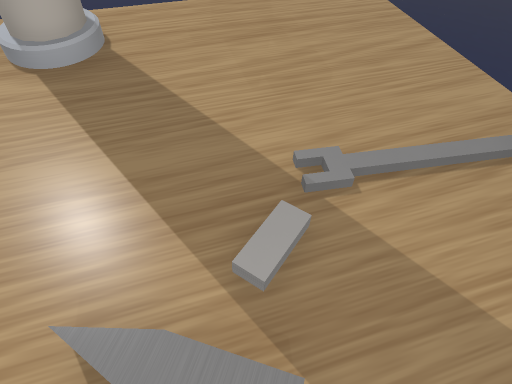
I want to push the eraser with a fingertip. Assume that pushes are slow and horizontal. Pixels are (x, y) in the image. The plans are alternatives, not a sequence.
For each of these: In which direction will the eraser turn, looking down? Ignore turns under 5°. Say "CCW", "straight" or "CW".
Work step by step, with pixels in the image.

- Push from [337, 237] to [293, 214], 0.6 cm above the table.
Center of mass: [273, 242]
Looking along the push, its line passes 2.3 cm right of the center of mass.
Pushing on the right turns it counterclockwise.
Answer: CCW

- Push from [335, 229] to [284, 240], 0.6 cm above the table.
Center of mass: [273, 242]
The line of the push goes through the center of mass.
The fingertip meets that side 48° from head-on, so it slides along it, and the force ends up right of the center of mass.
That turns it counterclockwise.
Answer: CCW

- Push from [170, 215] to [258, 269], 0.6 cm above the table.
Center of mass: [273, 242]
Looking along the push, its line passes 1.9 cm right of the center of mass.
Pushing on the right turns it counterclockwise.
Answer: CCW

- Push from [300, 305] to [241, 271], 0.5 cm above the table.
Center of mass: [273, 242]
Looking along the push, its line passes 2.4 cm left of the center of mass.
Pushing on the left turns it clockwise.
Answer: CW

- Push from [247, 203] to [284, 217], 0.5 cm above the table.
Center of mass: [273, 242]
Looking along the push, its line passes 1.9 cm left of the center of mass.
Pushing on the left turns it clockwise.
Answer: CW

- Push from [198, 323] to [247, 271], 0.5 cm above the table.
Center of mass: [273, 242]
The line of the push goes through the center of mass.
That leaves almost no lever to turn it.
Answer: straight
